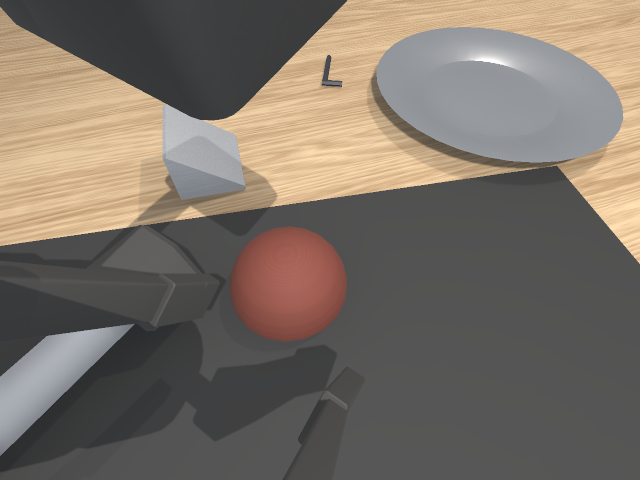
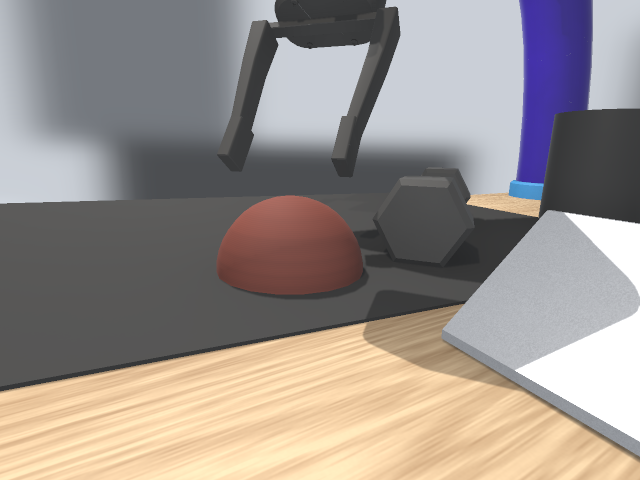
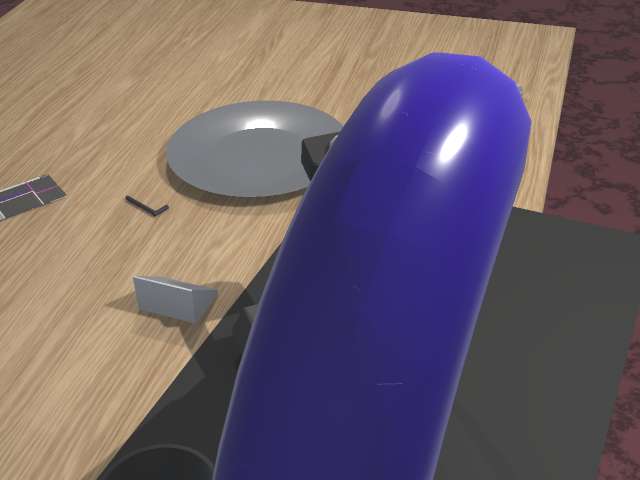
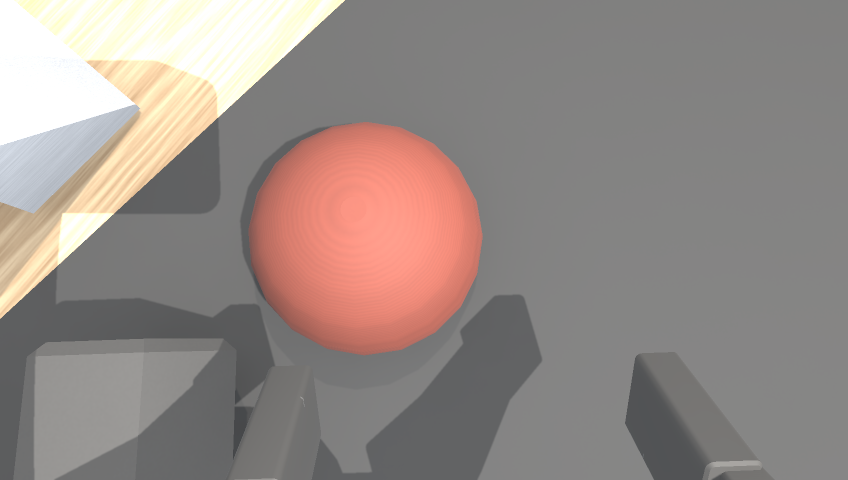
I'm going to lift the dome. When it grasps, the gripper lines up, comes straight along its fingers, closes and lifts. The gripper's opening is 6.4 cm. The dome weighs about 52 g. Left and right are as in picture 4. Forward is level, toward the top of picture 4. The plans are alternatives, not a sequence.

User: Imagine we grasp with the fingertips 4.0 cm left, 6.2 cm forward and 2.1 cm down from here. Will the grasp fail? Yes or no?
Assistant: Yes

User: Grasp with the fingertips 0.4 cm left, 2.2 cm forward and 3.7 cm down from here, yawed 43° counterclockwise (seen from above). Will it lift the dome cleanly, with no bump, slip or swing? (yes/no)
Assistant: no

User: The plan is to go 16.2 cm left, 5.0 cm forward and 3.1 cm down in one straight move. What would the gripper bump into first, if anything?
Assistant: The dumbbell
